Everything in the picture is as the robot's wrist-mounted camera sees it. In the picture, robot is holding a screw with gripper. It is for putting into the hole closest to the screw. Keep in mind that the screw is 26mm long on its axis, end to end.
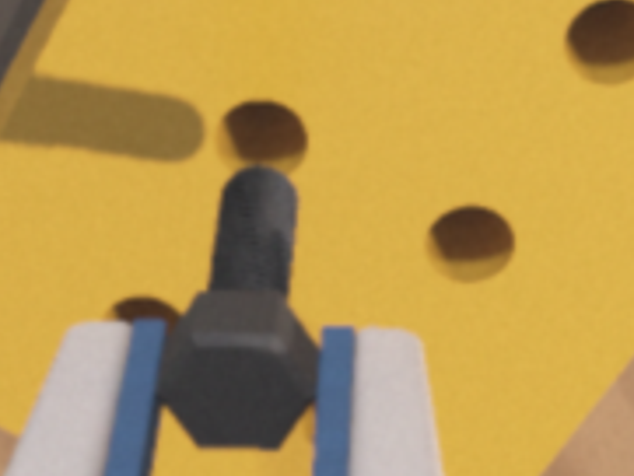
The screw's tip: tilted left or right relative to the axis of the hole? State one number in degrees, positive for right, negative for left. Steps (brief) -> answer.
Tip at [259, 197]
20 mm back along its center line: [241, 348]
If it were straight, that would be at [252, 348]
The difference has a component of 10.7 px left
At about 14.94 px/mm, that's 10.7 / 14.94 = 0.7 mm
Its tail end leans asin(0.7 / 20) = 2° that way, so its tip points right
Answer: 2
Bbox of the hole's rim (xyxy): [214, 99, 308, 182]
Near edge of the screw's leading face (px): [261, 163]
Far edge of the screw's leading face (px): [257, 231]
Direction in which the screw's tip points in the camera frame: [0.02, -0.60, 0.80]
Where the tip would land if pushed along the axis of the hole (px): [262, 145]
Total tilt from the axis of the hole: 2°
